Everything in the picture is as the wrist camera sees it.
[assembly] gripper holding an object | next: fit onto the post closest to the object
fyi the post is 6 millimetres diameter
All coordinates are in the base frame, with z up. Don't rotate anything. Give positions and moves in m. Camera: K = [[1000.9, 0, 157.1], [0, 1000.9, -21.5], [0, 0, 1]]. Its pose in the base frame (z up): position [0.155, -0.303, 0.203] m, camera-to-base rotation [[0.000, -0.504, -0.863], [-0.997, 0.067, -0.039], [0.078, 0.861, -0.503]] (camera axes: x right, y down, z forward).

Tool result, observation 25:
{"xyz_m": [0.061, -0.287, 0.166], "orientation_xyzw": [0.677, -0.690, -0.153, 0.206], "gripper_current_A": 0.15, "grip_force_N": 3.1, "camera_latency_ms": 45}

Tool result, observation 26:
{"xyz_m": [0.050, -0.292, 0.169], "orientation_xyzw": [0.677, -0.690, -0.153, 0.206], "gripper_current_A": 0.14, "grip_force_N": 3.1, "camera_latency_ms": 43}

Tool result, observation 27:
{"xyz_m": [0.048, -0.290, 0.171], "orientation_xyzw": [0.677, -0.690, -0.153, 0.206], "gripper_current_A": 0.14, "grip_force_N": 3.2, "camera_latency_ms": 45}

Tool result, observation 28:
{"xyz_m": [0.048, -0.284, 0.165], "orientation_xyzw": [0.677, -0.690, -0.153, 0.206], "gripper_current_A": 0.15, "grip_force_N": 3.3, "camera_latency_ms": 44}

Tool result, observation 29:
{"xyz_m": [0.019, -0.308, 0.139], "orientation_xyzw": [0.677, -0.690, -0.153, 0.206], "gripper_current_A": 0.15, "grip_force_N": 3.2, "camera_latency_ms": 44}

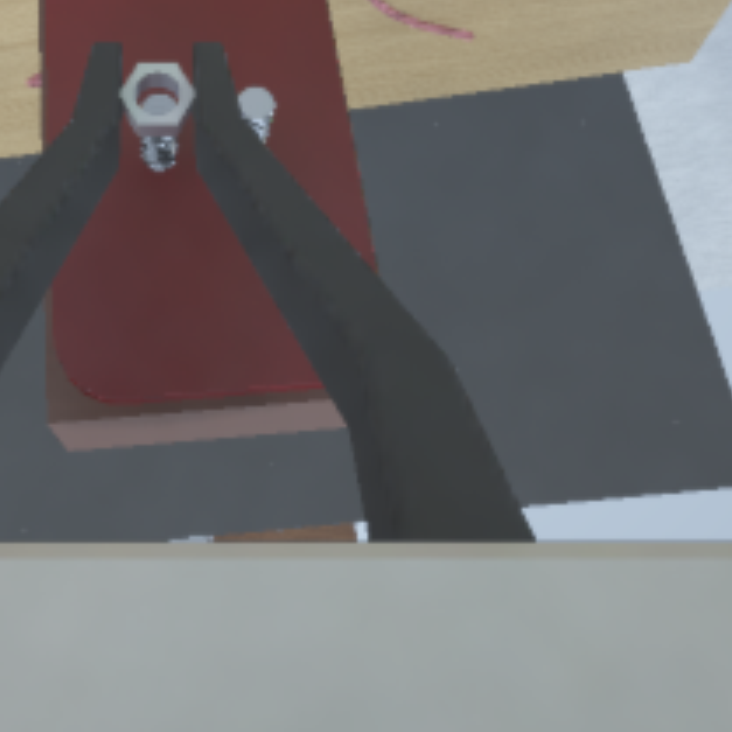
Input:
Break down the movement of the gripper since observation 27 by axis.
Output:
[-0.029, -0.018, -0.032]
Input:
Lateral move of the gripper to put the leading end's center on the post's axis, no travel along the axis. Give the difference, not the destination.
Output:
[0.000, -0.001, -0.002]
